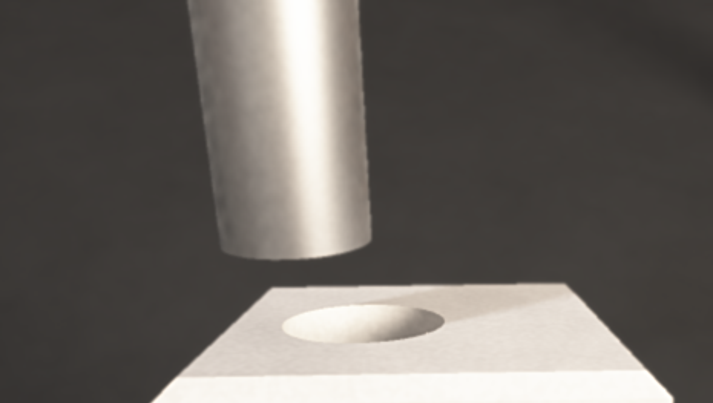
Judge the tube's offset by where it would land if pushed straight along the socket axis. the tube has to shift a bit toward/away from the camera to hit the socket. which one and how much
away, 4.8 mm

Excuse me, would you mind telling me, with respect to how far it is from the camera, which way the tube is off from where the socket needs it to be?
Too near the camera

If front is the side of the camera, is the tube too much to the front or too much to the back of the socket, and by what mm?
Too much to the front, 4.8 mm.

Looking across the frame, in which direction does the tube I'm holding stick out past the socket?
To the left.

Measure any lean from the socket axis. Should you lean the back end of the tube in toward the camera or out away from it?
away

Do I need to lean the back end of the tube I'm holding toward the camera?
No.

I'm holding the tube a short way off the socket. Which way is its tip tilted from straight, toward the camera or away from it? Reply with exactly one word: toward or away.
away
